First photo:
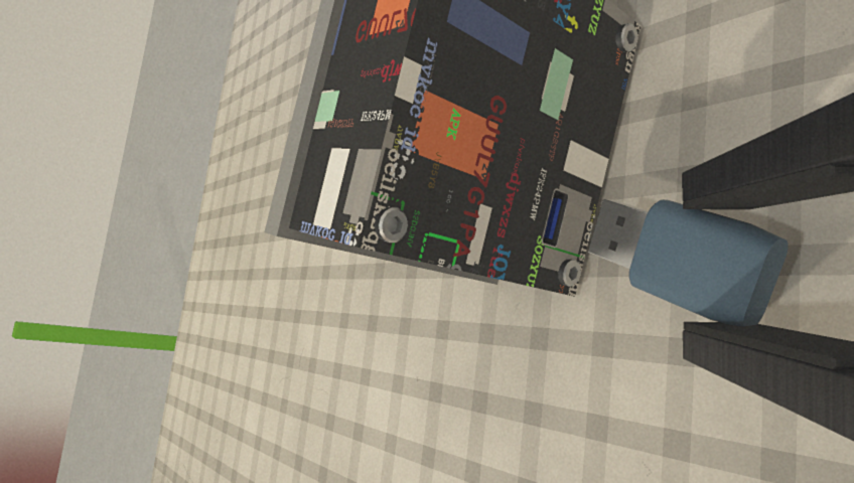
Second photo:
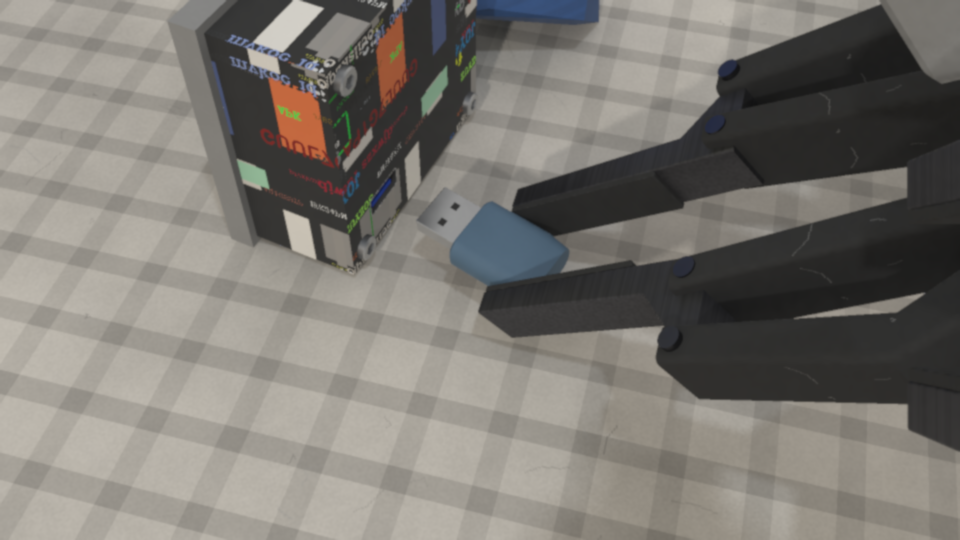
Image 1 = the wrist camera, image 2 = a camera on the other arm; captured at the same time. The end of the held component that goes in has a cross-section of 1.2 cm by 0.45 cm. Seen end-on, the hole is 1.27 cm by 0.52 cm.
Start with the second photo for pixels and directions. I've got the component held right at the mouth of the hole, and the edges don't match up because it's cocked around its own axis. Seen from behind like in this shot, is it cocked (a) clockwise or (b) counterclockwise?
b

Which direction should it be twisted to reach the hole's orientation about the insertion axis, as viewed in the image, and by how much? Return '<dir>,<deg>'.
clockwise,10

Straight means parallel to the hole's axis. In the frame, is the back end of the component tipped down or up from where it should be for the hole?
down

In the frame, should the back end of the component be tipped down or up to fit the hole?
up

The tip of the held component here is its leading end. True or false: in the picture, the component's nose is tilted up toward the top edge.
True

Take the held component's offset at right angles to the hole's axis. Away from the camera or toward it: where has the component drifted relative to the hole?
Toward it

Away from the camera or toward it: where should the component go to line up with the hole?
Away from it

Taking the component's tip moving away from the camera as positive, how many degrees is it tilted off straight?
4°
